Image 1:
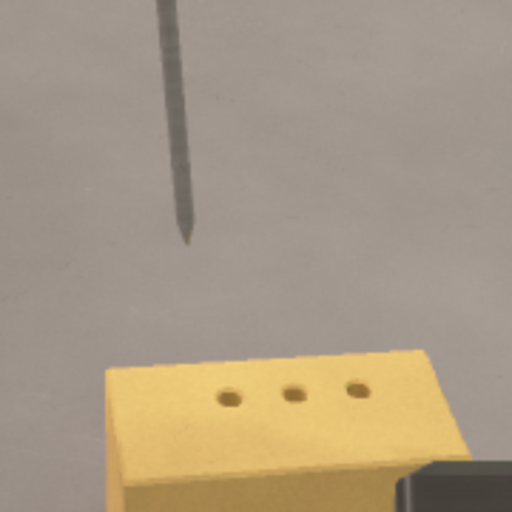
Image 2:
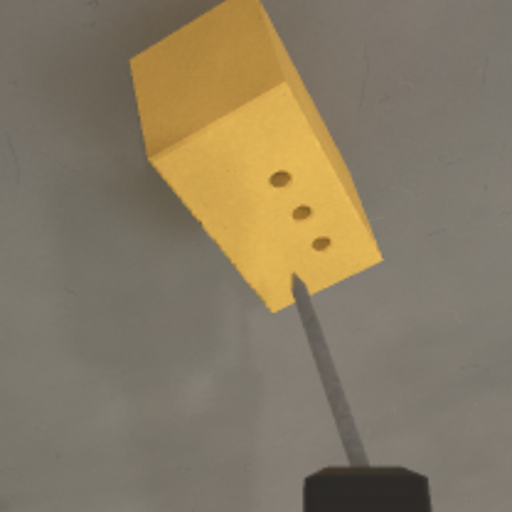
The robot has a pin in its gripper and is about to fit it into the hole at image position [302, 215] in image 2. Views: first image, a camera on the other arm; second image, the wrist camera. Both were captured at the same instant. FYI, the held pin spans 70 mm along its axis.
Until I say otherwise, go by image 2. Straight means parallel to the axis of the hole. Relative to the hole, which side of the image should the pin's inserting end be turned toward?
Right

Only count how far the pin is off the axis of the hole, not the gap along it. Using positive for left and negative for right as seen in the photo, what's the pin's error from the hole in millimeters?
+4.2 mm

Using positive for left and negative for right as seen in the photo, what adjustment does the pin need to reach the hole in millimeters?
-4.2 mm

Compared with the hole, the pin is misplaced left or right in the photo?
Left

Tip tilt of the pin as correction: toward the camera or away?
As correction, the tip should be tilted 6.2° toward the camera.

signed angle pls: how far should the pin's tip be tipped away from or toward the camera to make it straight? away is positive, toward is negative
-6.2°

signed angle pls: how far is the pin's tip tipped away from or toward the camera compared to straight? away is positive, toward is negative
+6.2°

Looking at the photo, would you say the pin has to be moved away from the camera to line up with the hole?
Yes
